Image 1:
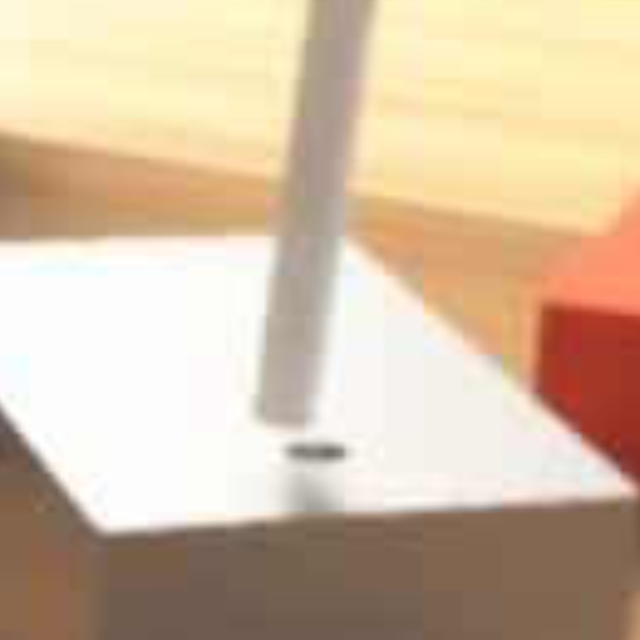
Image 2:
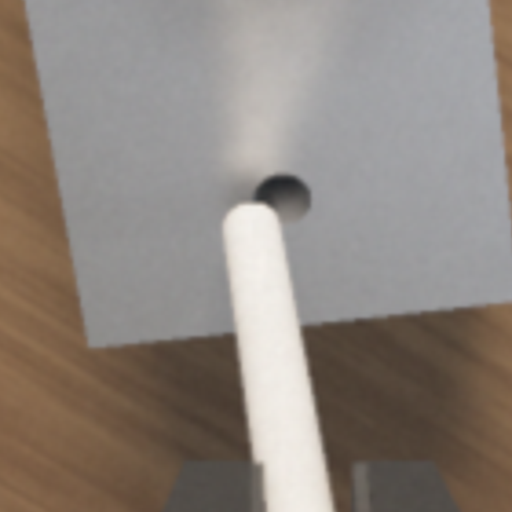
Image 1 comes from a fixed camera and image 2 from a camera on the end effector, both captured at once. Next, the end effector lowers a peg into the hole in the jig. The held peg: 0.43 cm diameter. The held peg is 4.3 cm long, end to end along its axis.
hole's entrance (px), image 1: (316, 451)
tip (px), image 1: (283, 422)
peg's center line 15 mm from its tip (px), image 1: (316, 186)
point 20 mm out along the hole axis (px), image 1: (331, 139)
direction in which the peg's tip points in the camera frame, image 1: [-0.15, 0.95, 0.26]
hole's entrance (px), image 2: (282, 199)
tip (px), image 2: (251, 229)
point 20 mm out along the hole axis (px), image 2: (286, 377)
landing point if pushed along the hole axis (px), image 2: (251, 211)
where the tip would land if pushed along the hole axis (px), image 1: (281, 457)
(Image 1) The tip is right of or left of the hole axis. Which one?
left
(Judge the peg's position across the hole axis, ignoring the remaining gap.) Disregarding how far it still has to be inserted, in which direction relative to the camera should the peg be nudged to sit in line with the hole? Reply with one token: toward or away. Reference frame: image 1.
away
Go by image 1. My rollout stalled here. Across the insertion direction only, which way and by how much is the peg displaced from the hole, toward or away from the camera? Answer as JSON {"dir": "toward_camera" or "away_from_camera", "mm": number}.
{"dir": "toward_camera", "mm": 1.5}
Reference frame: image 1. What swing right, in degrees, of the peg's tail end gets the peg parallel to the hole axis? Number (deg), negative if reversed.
-5
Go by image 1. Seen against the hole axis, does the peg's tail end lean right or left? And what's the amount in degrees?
5° right
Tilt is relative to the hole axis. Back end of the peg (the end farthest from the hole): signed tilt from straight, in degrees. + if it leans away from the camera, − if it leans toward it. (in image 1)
2°
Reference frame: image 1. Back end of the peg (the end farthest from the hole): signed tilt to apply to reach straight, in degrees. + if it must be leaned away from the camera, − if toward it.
-2°
